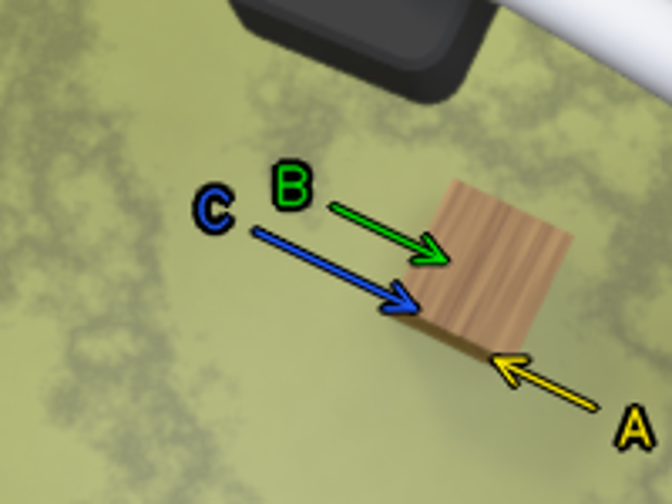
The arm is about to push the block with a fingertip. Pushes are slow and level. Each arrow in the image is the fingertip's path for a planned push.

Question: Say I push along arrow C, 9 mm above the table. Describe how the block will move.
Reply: It slides, and turns counterclockwise by about 20° (seen from above).

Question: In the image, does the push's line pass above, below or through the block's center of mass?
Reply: Below it

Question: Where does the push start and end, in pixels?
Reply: From [255, 231] to [414, 308]
